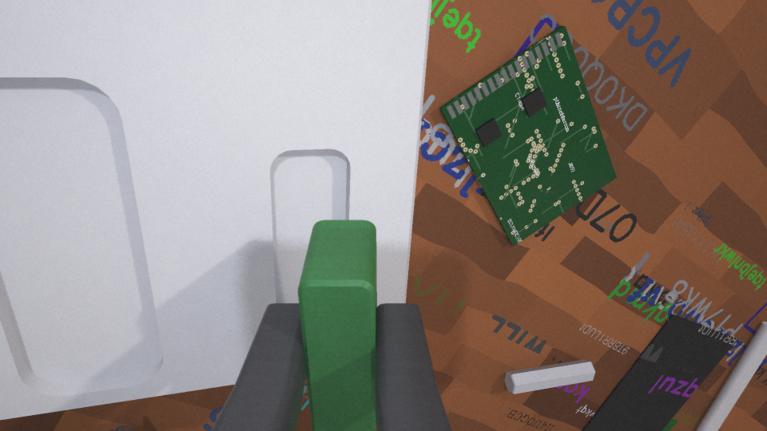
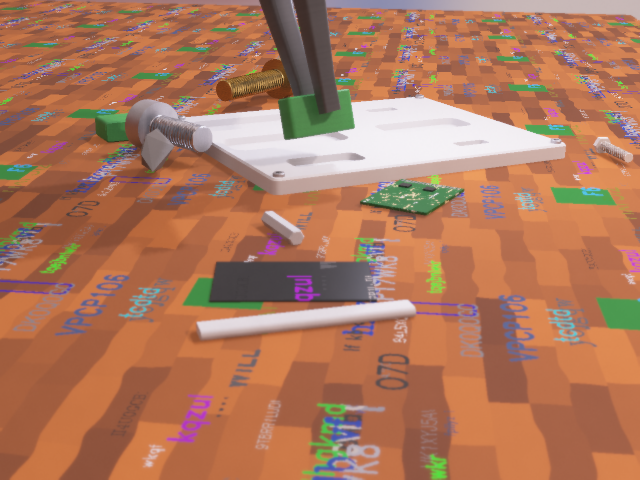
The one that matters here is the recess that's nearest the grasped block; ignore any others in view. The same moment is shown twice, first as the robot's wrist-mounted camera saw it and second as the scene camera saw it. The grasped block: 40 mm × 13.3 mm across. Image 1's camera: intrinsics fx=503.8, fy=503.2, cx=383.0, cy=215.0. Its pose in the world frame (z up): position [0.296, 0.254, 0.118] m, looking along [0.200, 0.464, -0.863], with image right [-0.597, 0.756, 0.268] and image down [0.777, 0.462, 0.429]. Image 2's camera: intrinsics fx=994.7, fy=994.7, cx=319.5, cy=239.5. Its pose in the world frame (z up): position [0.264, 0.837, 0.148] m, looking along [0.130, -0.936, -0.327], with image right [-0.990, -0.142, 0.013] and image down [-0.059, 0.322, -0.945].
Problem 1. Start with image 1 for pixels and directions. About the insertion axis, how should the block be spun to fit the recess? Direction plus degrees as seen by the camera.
CW 3°

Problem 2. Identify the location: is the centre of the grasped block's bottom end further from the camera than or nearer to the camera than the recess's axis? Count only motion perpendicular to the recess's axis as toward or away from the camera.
further

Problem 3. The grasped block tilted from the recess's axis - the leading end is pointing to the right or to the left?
right
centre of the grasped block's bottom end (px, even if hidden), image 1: [347, 295]
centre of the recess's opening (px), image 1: [311, 237]
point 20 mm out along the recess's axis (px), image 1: [325, 282]
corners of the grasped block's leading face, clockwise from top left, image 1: [316, 221], [372, 221], [374, 357], [326, 357]
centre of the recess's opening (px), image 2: [325, 159]
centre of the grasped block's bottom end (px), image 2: [320, 134]
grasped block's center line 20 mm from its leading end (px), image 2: [314, 98]
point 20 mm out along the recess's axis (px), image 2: [326, 124]
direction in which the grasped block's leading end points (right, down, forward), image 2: [0.16, 0.98, 0.12]
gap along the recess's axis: 16.1 mm
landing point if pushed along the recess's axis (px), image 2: [319, 163]
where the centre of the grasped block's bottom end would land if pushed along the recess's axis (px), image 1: [334, 259]

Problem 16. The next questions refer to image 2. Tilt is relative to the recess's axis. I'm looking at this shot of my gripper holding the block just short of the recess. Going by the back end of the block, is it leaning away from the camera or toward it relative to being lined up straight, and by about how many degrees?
Away from the camera, 12°

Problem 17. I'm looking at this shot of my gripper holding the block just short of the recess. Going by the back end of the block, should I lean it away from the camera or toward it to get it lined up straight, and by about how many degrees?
Toward the camera, 12°
